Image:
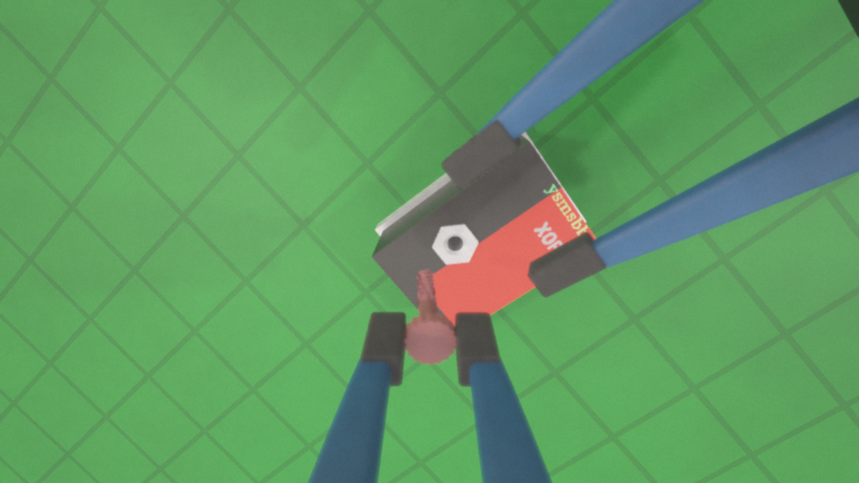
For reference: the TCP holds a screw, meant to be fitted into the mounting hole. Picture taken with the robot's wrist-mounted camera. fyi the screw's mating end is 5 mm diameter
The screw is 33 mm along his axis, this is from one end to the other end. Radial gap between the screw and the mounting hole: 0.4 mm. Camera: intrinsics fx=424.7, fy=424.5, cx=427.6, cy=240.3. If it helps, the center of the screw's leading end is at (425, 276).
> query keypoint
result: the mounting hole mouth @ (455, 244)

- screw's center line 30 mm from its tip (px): (430, 336)
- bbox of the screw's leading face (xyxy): [417, 269, 433, 283]
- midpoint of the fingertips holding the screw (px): (430, 324)
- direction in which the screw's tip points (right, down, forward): [-0.04, -0.39, 0.92]
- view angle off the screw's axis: 28°
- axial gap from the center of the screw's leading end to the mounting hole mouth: 24 mm
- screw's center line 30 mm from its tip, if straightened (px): (418, 333)
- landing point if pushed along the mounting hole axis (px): (428, 246)
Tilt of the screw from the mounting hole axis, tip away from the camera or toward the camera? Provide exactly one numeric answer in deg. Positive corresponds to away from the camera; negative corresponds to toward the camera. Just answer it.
-2
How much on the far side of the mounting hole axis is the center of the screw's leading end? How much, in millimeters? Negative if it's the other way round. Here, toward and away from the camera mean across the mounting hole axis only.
1
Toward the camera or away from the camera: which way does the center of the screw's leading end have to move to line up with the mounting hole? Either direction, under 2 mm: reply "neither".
neither
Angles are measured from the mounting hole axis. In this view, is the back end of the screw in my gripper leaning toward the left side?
No
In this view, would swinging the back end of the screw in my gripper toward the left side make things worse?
No
